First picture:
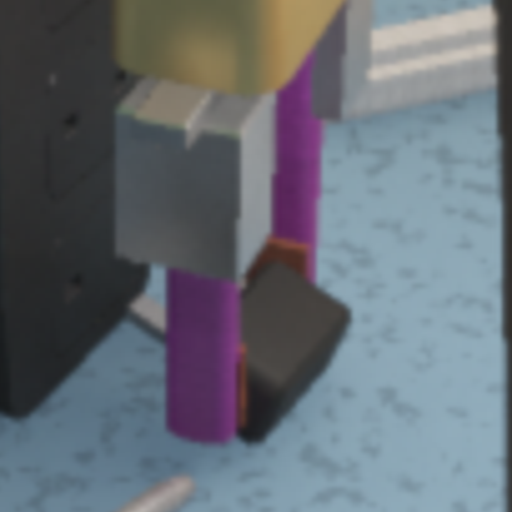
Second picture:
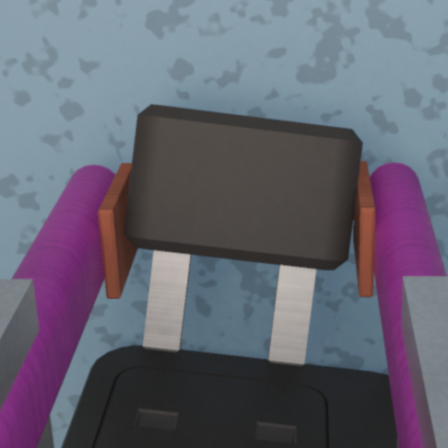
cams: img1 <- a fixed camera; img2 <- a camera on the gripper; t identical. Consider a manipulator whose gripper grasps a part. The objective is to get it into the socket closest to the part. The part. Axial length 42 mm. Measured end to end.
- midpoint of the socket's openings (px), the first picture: (98, 262)
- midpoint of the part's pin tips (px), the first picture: (155, 280)
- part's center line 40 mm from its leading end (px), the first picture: (299, 375)
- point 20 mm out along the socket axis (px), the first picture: (173, 287)
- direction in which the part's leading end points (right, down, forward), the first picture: [-0.82, -0.56, 0.13]
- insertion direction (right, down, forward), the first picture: [-0.86, -0.33, 0.38]
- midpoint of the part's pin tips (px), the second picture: (223, 355)
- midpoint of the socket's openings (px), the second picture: (216, 425)
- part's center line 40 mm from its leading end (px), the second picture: (251, 130)
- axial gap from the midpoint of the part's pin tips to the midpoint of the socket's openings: 15 mm
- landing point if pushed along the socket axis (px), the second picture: (215, 426)
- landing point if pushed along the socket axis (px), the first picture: (98, 262)
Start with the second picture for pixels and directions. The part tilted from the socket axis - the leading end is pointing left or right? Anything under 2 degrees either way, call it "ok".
ok
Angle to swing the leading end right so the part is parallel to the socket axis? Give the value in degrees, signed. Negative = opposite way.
0
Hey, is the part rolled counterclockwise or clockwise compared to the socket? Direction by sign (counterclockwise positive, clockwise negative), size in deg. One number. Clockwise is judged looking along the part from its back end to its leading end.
0
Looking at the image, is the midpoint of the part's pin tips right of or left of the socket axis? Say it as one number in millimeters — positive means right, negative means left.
0
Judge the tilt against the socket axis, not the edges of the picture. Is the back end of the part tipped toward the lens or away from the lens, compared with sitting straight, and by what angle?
Away from the lens, 20°
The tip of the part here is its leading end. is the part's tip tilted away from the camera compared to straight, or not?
no
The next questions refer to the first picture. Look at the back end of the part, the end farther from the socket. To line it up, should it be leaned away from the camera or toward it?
Toward it
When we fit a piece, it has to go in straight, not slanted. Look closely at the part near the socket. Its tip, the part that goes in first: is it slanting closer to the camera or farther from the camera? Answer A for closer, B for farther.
A
